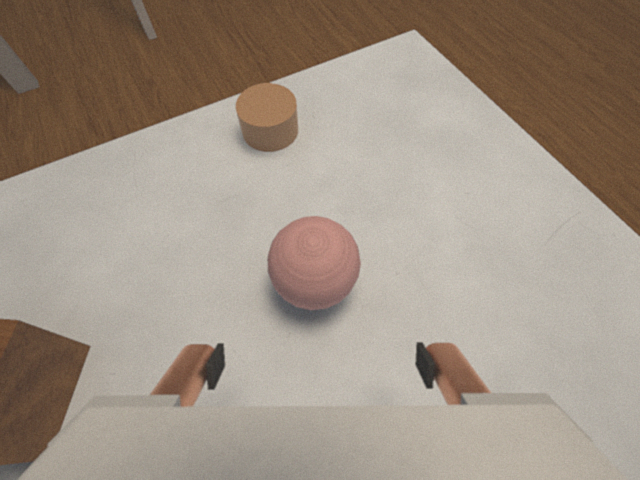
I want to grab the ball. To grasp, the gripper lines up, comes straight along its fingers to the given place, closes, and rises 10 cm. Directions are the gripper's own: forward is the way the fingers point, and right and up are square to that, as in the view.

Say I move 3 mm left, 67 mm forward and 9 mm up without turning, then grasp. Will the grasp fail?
Yes

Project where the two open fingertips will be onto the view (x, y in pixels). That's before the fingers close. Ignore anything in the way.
(248, 275) and (378, 275)

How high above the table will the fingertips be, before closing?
45 mm
